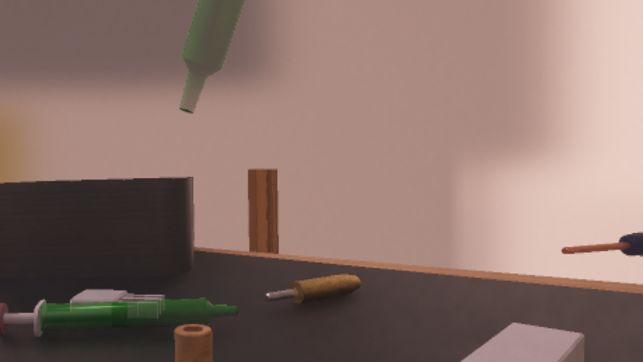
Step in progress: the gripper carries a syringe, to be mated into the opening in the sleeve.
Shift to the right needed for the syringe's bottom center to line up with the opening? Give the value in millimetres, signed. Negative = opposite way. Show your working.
Bottom at (186,110), opening at (193,329)
Gap along the axis ≈ 58.8 mm
Pushed straight in, it lands at (191,334)
Its miss has a component of 1.6 px to the left
Scale that way ≈ 3.72 px/mm
Offset = 1.6 / 3.72 = 0.4 mm
So: 0.4
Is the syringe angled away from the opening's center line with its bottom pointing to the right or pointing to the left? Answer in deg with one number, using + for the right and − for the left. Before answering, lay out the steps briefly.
Bottom at (186,110)
20 mm back along its center line: (211,33)
If it were straight, that would be at (184,32)
The difference has a component of 26.4 px to the right
At about 3.98 px/mm, that's 26.4 / 3.98 = 6.6 mm
Its upper end leans asin(6.6 / 20) = 19° that way, so its bottom points to the left
So: -19
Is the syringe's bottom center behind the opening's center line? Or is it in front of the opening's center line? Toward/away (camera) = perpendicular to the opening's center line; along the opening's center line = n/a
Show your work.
Bottom at (186,110), opening at (193,329)
Gap along the axis ≈ 58.8 mm
Pushed straight in, it lands at (191,334)
Its miss has a component of 5.7 px toward the viewer
Scale that way ≈ 1.1 px/mm
Offset = 5.7 / 1.1 = 5.2 mm
So: In front
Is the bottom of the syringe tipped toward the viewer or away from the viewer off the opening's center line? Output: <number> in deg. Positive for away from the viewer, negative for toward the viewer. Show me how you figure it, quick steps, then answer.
If it were straight, the syringe would be seen about 97° from end-on
It's seen about 80° from end-on
Its upper end leans 97 - 80 = 17° toward the viewer, so its bottom points away from the viewer
So: 17
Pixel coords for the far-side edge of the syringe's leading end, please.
(186,109)
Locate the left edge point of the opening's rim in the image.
(182,329)
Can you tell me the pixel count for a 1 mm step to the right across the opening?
3.7
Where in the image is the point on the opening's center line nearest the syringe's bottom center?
(187,112)
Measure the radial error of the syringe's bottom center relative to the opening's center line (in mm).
5.2
